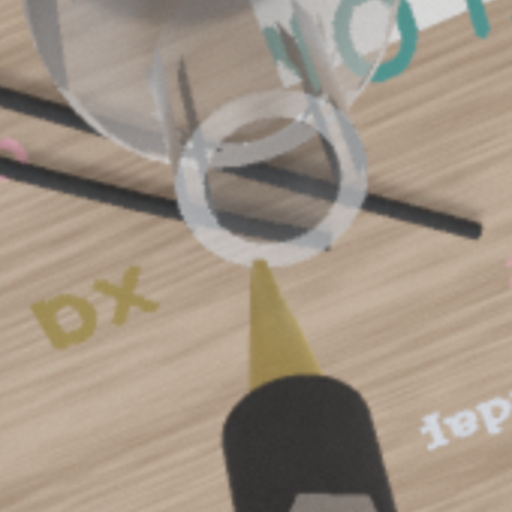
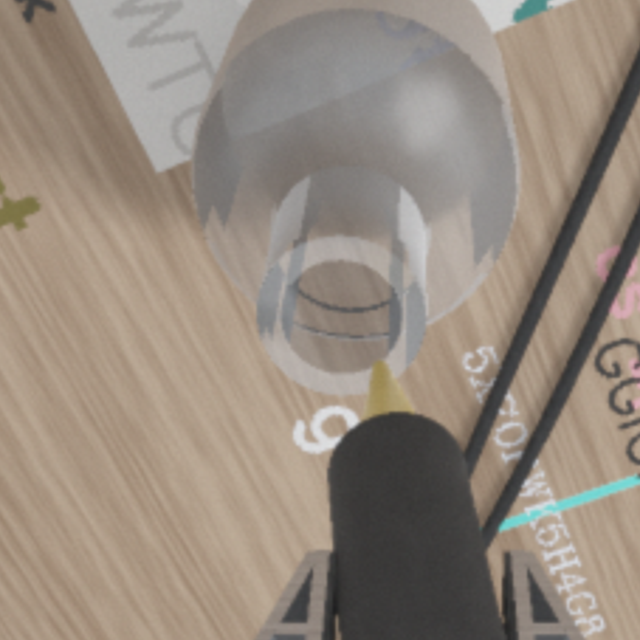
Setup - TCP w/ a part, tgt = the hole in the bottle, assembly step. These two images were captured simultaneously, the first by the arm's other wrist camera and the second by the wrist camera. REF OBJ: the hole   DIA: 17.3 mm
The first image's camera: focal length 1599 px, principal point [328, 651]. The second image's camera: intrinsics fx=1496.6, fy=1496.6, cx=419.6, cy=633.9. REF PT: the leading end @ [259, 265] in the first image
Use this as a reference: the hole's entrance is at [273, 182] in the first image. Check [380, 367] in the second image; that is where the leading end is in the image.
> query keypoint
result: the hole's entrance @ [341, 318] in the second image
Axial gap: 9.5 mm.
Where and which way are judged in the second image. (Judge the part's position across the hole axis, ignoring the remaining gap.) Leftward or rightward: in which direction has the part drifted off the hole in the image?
Rightward
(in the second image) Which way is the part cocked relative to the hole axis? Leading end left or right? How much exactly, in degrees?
left, 5°
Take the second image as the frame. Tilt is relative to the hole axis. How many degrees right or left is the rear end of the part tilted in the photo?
5° right.
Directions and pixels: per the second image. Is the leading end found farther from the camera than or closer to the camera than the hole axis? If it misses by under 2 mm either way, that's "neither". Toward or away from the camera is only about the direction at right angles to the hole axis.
farther
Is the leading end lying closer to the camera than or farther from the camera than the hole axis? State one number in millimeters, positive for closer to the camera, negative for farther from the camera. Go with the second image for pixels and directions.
-2.5
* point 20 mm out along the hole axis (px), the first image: [299, 270]
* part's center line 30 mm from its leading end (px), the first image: [297, 433]
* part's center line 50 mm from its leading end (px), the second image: [410, 563]
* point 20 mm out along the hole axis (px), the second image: [335, 380]
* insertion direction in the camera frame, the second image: [0.00, -0.58, 0.82]
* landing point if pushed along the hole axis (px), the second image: [381, 338]
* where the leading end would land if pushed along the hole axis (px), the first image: [248, 224]
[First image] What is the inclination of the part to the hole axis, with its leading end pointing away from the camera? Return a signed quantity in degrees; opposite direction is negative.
-5
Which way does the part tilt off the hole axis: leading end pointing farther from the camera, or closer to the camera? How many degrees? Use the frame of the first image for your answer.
closer, 5°
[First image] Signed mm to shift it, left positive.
-4.4 mm
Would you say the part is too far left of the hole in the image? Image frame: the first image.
Yes
